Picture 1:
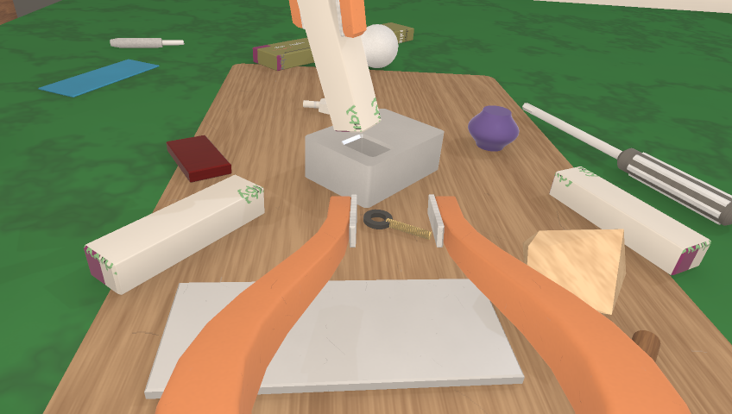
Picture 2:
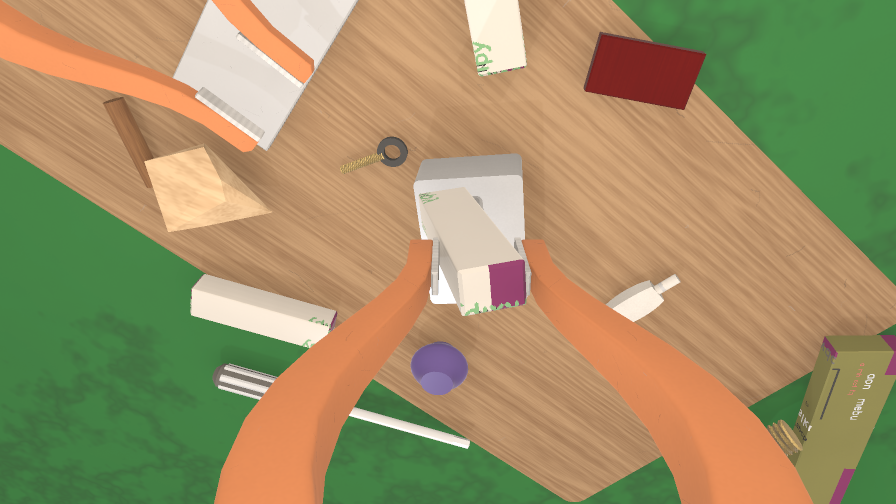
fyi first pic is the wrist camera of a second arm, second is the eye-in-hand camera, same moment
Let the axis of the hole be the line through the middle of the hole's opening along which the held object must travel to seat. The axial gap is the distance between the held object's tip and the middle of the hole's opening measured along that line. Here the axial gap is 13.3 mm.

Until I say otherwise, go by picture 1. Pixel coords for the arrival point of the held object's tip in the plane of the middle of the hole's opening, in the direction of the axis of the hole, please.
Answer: (356, 153)
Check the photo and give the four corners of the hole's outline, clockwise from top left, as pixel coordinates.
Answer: (342, 142), (362, 134), (392, 147), (372, 156)
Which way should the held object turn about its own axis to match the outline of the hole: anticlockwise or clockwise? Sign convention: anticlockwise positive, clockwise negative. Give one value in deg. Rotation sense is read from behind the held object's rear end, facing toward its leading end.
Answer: +1
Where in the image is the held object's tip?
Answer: (358, 127)
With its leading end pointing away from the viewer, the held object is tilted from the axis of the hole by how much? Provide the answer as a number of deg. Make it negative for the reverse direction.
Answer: -6
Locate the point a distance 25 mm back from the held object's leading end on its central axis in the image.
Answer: (343, 72)
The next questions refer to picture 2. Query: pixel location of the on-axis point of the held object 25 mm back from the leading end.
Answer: (457, 229)
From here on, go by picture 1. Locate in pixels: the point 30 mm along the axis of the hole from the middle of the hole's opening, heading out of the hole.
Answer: (371, 84)
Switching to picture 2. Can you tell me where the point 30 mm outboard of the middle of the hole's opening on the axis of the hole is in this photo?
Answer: (450, 255)
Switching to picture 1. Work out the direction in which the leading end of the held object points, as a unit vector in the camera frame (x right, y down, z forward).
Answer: [0.24, 0.87, 0.43]
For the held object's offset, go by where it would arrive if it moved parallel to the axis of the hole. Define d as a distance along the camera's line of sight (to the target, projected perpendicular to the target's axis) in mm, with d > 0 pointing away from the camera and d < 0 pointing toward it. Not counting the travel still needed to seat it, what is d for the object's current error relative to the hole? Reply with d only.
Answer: -10.7
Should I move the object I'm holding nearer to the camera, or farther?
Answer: I should move it farther.
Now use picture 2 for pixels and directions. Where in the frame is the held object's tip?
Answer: (443, 206)
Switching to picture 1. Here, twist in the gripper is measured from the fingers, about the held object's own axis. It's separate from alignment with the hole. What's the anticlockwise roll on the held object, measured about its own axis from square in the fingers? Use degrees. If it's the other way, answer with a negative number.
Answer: +6
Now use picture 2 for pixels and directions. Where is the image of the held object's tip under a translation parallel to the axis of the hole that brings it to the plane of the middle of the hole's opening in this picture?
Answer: (446, 191)
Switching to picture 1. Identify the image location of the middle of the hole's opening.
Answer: (367, 144)
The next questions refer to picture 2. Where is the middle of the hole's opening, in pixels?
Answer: (457, 216)
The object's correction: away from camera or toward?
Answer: Away from the camera.
